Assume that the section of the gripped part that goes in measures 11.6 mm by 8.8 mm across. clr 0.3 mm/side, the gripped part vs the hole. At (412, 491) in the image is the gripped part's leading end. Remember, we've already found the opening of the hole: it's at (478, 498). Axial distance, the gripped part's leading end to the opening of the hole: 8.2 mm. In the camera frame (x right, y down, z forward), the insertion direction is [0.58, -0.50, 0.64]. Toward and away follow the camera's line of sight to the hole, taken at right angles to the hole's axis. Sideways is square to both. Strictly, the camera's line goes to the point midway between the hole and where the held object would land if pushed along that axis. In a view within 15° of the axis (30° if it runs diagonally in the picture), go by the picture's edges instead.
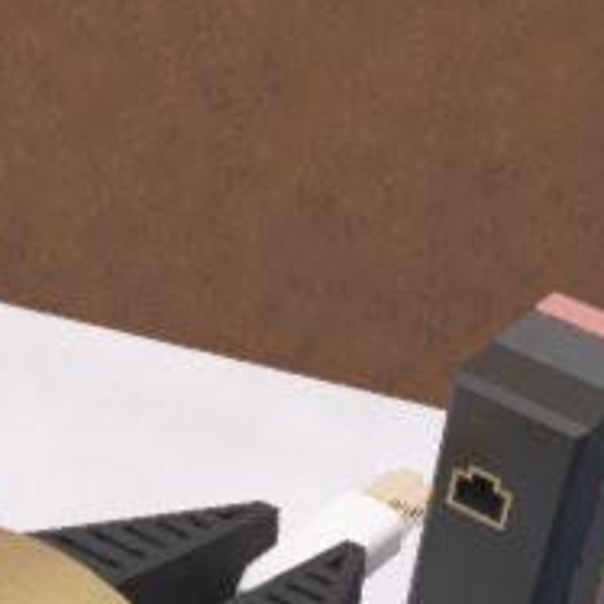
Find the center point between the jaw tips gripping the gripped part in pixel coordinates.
(310, 558)
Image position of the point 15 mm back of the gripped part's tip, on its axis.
(372, 522)
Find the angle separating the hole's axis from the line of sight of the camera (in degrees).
40 degrees
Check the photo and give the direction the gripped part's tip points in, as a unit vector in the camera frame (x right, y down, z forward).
[0.59, -0.52, 0.62]
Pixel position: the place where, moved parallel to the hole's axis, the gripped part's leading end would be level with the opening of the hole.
(431, 476)
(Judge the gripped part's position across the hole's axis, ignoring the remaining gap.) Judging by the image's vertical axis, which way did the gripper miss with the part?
Up
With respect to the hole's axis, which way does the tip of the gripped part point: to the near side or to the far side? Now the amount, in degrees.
Near side, 2 degrees
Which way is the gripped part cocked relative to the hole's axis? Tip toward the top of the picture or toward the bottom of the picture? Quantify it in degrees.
0 degrees
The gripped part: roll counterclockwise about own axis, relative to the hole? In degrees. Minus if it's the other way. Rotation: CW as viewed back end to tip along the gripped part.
4
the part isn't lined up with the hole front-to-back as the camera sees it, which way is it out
back, away from the camera
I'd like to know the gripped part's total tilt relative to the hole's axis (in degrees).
2 degrees
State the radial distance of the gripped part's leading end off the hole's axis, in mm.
12.0 mm
